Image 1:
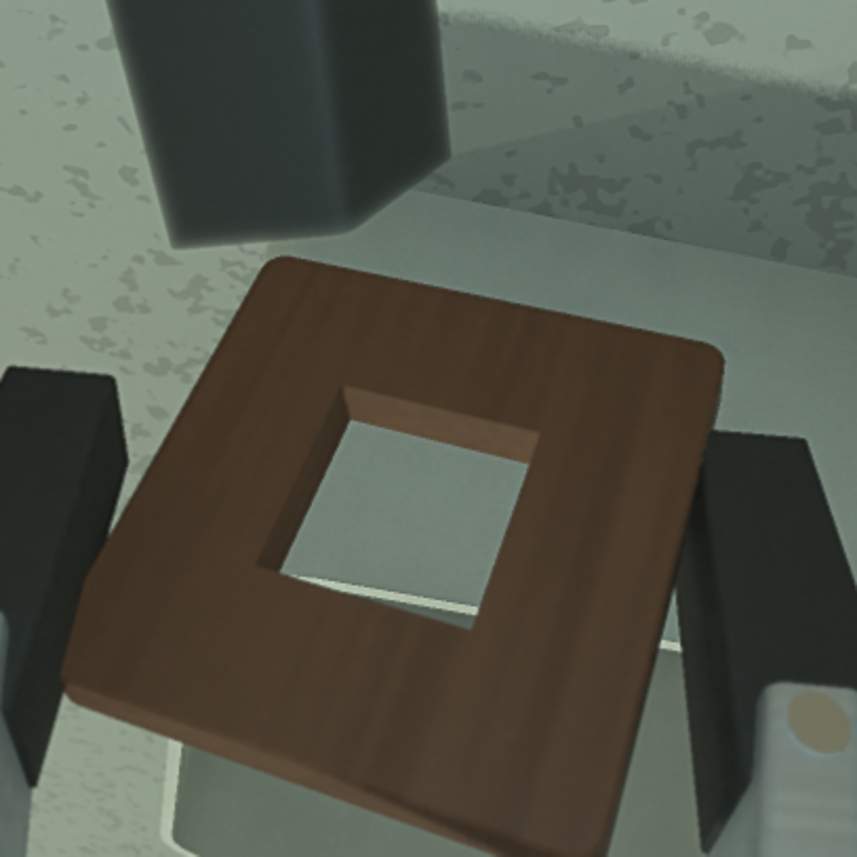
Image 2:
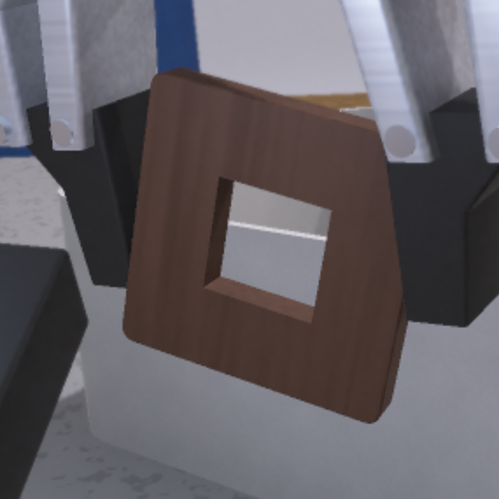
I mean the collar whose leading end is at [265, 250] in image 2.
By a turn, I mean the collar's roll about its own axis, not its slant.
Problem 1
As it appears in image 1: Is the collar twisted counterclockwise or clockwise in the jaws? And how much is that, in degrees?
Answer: clockwise, 16.3°

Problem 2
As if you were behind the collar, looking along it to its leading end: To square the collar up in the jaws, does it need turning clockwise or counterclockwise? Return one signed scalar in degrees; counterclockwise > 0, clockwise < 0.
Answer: -16.3

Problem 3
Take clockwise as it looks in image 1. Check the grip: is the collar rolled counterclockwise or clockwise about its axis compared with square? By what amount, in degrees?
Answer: clockwise, 16.3°

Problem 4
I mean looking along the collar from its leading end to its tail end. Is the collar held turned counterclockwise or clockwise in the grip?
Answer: clockwise
